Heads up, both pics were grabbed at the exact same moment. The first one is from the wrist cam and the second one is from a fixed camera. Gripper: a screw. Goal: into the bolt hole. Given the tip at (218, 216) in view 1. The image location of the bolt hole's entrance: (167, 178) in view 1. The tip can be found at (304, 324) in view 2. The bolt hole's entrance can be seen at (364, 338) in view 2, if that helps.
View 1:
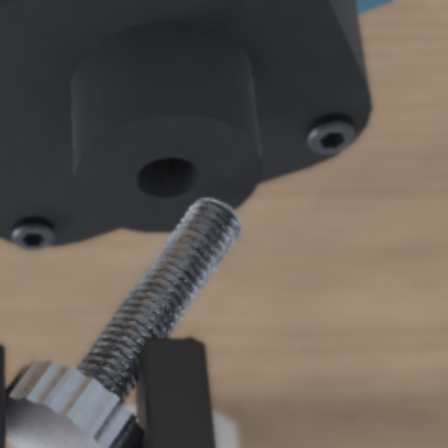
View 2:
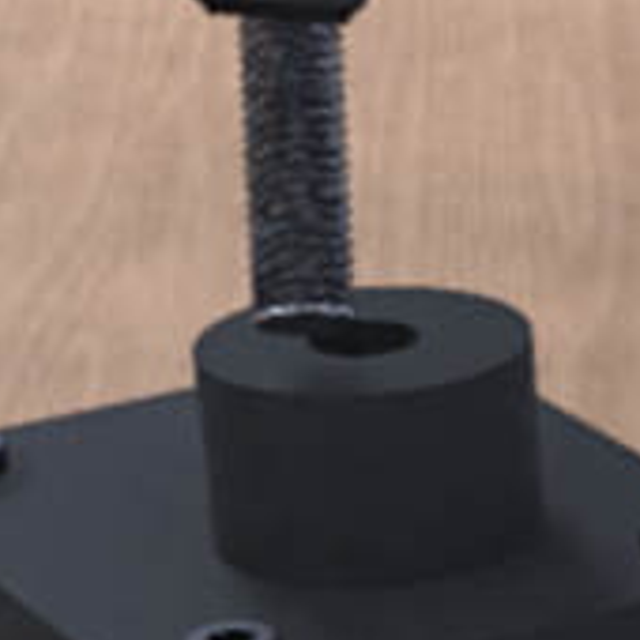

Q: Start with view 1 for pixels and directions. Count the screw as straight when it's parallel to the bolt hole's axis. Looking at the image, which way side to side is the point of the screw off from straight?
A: Right
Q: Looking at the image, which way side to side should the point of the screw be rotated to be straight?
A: Left
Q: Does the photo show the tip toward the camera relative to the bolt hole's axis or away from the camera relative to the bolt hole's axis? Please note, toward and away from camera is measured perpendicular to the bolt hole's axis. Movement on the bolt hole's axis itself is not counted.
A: Away
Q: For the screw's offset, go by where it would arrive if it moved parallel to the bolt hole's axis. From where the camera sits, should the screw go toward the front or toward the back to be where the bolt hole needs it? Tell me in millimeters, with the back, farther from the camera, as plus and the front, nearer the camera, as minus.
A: -3.7 mm
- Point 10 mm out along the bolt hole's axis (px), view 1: (173, 259)
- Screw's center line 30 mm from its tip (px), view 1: (65, 434)
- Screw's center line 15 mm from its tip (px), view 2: (292, 73)
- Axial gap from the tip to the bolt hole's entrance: 2.9 mm
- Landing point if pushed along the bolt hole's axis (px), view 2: (309, 371)
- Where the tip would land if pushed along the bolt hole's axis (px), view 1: (216, 194)
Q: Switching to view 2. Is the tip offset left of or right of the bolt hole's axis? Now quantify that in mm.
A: Left, 3.2 mm
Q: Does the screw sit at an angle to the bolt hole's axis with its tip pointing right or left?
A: Left
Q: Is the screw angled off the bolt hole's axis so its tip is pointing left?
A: Yes
